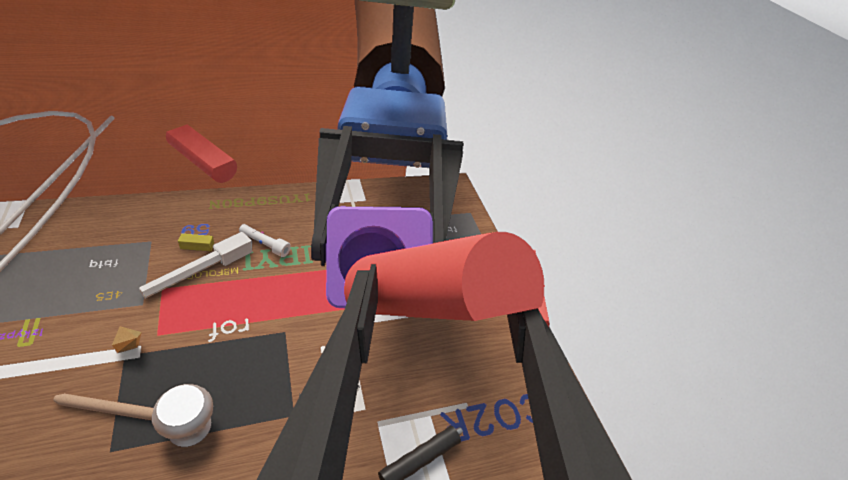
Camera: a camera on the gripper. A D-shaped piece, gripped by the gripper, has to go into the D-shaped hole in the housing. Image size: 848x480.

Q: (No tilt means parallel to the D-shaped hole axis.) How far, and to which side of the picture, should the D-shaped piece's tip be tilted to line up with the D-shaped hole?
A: 21.2° to the right
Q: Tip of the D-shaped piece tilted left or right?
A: Left
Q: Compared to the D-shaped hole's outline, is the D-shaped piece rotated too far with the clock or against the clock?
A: against
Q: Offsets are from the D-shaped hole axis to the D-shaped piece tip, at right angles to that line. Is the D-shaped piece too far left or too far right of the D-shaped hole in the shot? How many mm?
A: Right, 0.9 mm
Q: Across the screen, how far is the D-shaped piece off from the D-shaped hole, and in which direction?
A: 0.9 mm to the right
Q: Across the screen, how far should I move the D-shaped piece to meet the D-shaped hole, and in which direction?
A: 0.9 mm to the left
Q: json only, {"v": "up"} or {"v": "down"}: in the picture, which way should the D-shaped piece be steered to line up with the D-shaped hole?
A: {"v": "up"}
